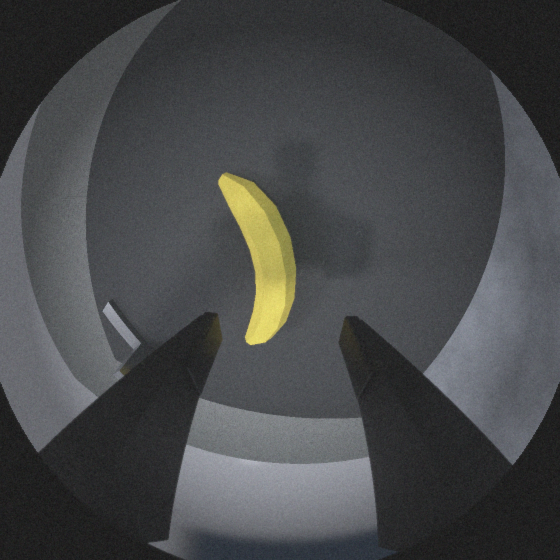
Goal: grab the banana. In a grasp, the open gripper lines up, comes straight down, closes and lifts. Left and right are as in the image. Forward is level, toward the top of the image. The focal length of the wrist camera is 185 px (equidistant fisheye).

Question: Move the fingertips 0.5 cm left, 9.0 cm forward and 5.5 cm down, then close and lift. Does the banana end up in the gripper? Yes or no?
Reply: No
